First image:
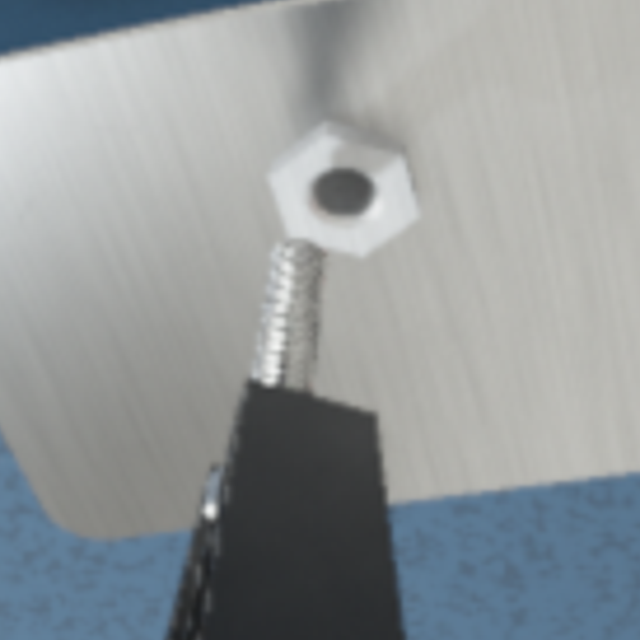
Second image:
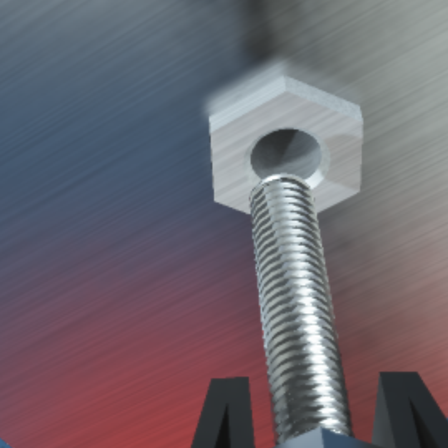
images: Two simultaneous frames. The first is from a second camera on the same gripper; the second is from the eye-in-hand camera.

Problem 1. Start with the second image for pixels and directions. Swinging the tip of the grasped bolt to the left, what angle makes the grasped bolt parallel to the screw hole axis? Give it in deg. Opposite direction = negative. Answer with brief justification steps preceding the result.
Tip at [281, 198]
20 mm back along its center line: [302, 352]
If it were straight, that would be at [300, 356]
The difference has a component of 1.8 px to the right
At about 12.71 px/mm, that's 1.8 / 12.71 = 0.1 mm
Its rear end leans asin(0.1 / 20) = 0° that way
So: 0
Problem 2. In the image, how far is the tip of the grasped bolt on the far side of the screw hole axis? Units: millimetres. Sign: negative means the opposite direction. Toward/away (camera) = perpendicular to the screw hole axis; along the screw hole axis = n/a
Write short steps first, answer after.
The second image: tip at [281, 198], screw hole at [286, 162]
The first image: tip at [301, 257], screw hole at [344, 197]
Let g be the gap along the axis, d the offset away from the second image's camera, and s the offset to the right in the second image
s ≈ -0.9 mm
In the second image it looks 3.1 mm out along the axis: 0.61 g + 0.79 d = 3.1
In the first image it looks -3.9 mm across the axis (right is positive): 0.99 d + 0.12 s = -3.9
Solving: g = 10.0 mm, d = -3.8 mm
So: -3.8
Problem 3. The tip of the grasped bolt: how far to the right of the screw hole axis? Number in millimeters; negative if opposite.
-0.9
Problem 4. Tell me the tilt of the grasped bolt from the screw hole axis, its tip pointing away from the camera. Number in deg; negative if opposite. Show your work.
If it were straight, the grasped bolt would be seen about 39° from end-on
It's seen about 38° from end-on
Its rear end leans 39 - 38 = 1° nearer to the camera, so its tip points further from the camera
So: 1
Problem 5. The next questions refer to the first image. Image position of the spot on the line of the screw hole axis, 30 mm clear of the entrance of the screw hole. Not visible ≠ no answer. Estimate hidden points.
[327, 392]
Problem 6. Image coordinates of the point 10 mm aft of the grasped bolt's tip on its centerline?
[291, 321]
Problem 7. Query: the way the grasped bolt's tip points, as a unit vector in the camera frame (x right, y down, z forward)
[0.00, -0.74, 0.67]
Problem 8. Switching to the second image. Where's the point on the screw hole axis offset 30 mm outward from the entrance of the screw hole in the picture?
[316, 386]
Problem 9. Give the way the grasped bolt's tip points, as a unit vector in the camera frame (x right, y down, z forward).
[0.00, -0.67, 0.74]
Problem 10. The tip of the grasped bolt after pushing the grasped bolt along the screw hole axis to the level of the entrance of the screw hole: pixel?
[273, 132]
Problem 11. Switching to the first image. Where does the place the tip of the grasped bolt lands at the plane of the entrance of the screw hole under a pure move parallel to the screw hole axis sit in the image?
[308, 197]
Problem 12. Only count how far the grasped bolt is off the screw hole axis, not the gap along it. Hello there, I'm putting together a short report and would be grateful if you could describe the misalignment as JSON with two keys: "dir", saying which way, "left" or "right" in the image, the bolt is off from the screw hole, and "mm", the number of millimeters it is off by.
{"dir": "left", "mm": 3.9}
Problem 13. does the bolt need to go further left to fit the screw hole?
no
